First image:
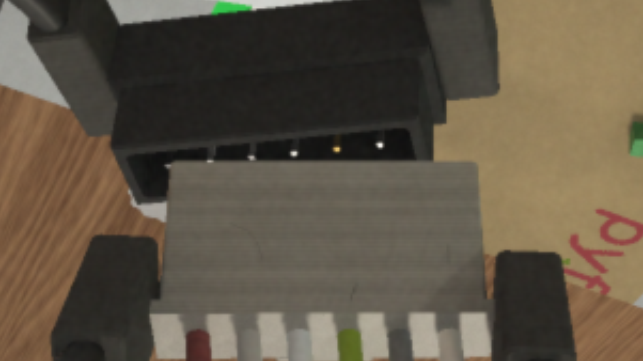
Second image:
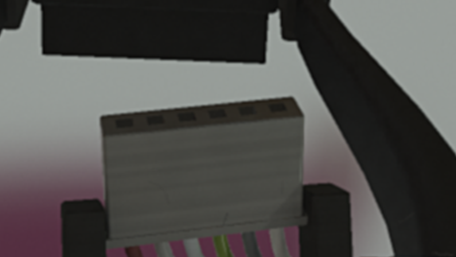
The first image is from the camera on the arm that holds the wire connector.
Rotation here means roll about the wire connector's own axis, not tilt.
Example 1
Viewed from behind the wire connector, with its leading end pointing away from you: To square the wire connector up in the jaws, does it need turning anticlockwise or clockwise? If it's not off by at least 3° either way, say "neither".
neither
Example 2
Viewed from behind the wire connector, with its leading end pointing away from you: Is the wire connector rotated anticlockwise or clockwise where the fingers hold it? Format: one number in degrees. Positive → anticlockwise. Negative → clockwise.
0
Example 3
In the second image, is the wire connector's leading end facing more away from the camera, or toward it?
toward
